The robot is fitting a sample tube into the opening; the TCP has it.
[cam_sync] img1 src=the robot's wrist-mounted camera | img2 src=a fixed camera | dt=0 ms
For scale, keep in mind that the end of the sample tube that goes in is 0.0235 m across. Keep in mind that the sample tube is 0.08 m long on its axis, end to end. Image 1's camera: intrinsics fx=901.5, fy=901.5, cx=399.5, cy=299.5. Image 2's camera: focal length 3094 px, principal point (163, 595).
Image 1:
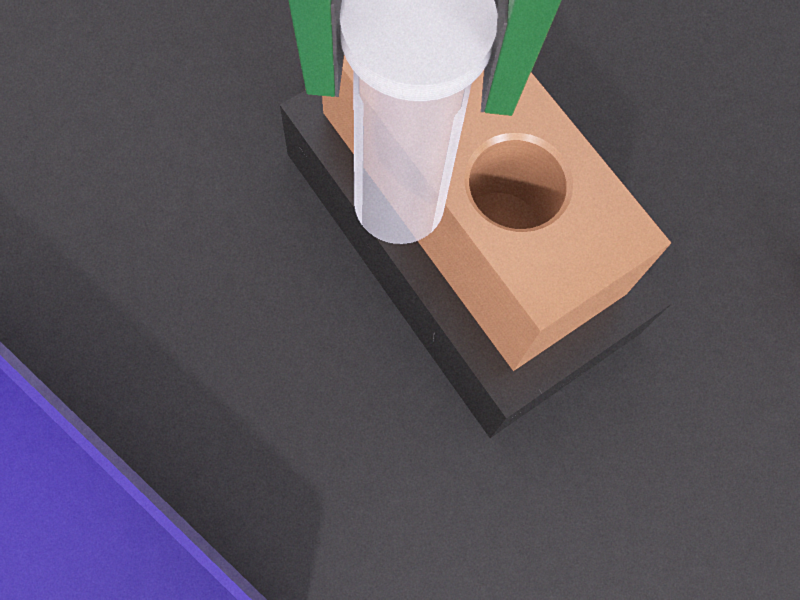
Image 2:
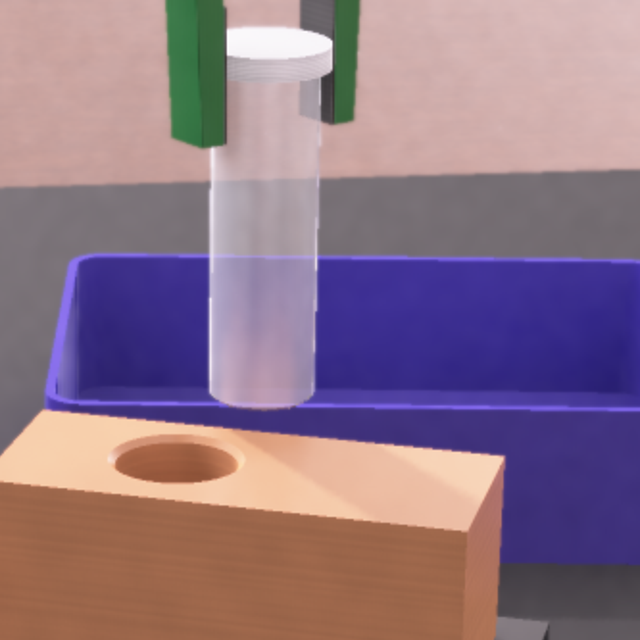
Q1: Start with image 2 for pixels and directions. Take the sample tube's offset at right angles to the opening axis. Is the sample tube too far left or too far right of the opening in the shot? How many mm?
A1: Right, 18.5 mm

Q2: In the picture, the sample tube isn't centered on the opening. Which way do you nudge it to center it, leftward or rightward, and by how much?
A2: Leftward, 18.5 mm

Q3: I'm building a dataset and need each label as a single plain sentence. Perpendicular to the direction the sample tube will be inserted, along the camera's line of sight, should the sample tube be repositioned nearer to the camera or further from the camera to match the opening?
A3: It should be repositioned nearer to the camera.

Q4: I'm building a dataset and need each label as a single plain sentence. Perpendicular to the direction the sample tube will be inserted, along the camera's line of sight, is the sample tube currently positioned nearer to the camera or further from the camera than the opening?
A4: It is positioned further from the camera.

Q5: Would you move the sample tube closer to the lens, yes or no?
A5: Yes
